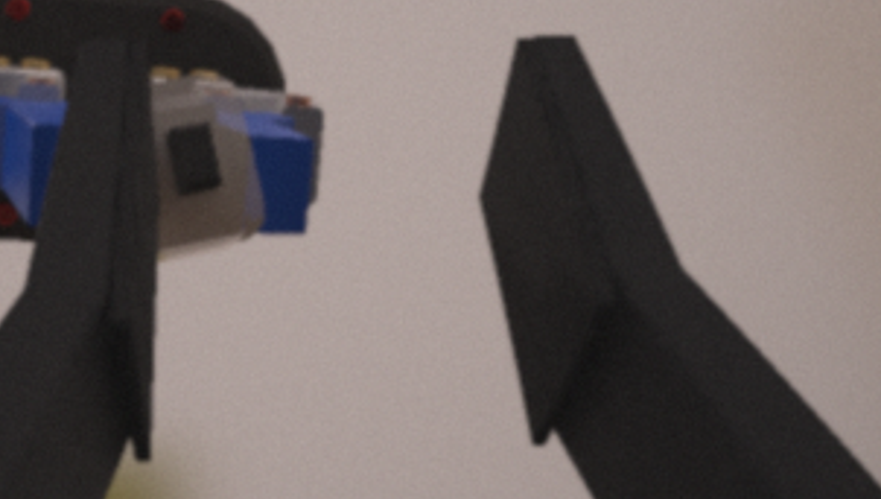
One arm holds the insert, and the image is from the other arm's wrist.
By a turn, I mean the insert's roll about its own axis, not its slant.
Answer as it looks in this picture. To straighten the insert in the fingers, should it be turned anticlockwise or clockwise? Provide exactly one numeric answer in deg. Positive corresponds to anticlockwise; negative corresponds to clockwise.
-12
